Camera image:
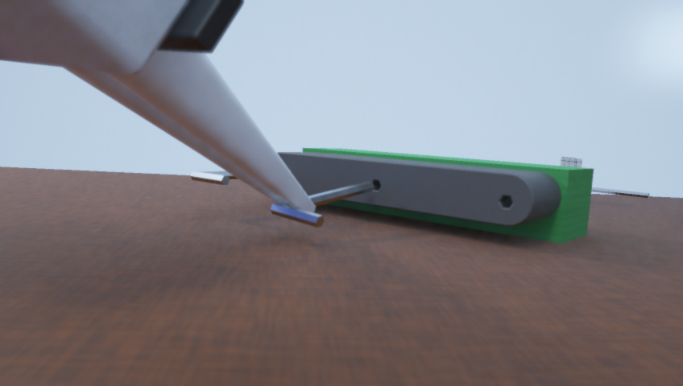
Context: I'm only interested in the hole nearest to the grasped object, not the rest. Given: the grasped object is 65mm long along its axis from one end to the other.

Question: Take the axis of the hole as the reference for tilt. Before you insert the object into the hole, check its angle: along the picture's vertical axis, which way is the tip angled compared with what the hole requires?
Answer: Up
